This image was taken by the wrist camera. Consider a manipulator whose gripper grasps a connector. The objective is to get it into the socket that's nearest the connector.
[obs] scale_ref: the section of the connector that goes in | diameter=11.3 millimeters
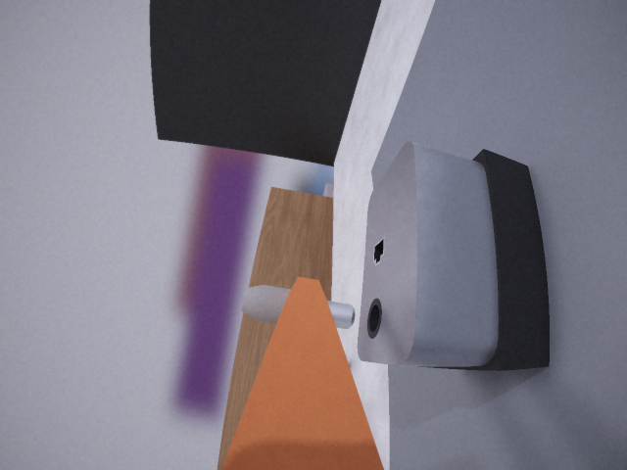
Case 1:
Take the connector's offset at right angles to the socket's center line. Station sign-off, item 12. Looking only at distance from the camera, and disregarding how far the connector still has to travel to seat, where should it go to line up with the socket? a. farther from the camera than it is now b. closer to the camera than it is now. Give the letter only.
b

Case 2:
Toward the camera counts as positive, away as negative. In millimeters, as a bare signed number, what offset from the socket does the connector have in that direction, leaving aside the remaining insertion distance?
-6.7

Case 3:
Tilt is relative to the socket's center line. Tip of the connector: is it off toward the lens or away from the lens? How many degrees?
Toward the lens, 2°
